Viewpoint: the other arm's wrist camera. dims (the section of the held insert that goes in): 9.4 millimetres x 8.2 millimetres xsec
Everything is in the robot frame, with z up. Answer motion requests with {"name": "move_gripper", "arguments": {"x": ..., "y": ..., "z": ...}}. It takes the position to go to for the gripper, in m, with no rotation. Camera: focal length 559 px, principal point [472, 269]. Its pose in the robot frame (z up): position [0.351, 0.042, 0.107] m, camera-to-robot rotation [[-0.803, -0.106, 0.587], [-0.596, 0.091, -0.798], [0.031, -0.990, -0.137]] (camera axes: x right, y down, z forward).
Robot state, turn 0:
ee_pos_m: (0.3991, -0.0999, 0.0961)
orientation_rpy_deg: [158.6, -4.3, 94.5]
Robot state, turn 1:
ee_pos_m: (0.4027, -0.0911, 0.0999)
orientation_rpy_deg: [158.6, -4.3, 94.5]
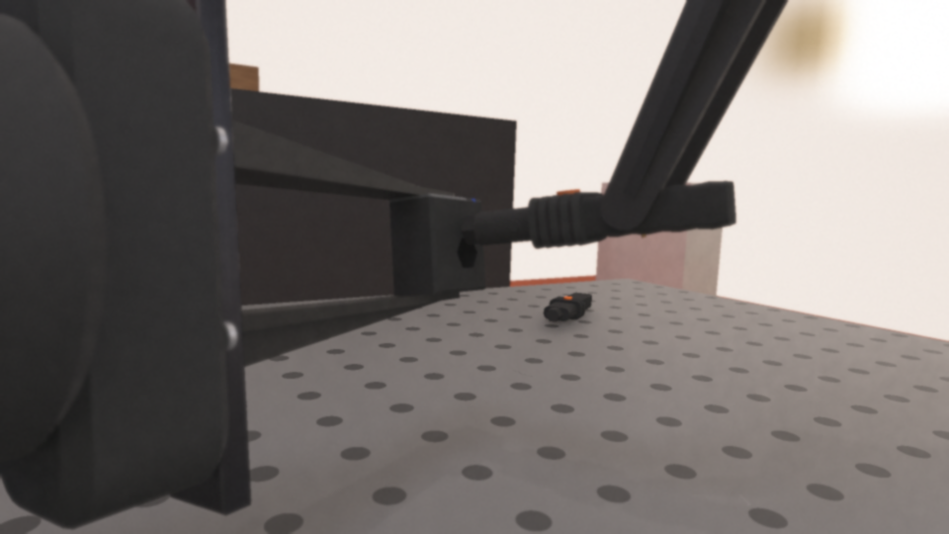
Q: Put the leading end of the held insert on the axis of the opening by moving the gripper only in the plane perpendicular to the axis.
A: {"name": "move_gripper", "arguments": {"x": 0.4017, "y": -0.0911, "z": 0.0935}}
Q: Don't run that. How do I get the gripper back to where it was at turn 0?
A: {"name": "move_gripper", "arguments": {"x": 0.3991, "y": -0.0999, "z": 0.0961}}
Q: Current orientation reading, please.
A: [158.6, -4.3, 94.5]
